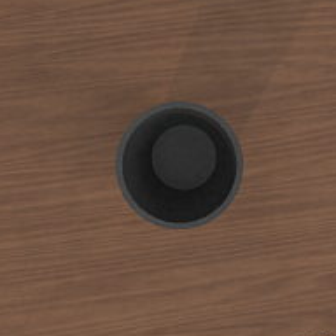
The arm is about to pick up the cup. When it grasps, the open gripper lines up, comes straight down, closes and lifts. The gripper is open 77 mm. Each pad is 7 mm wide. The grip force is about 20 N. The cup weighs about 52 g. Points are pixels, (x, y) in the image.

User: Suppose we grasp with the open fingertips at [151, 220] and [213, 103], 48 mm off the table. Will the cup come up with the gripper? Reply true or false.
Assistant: true
